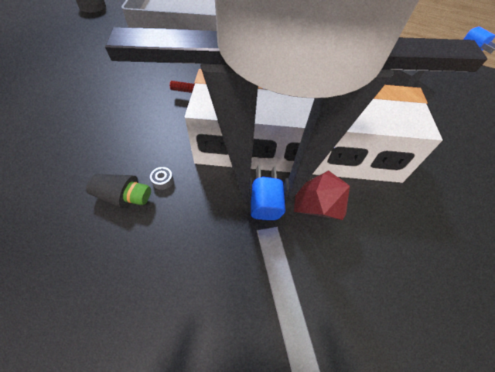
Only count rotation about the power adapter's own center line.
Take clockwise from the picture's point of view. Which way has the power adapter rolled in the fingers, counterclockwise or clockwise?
Clockwise
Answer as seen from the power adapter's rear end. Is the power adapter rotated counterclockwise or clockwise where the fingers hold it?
Clockwise
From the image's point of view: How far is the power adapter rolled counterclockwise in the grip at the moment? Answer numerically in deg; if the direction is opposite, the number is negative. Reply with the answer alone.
-13
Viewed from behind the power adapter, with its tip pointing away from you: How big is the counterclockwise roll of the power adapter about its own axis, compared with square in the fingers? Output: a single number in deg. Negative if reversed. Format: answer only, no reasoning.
-13
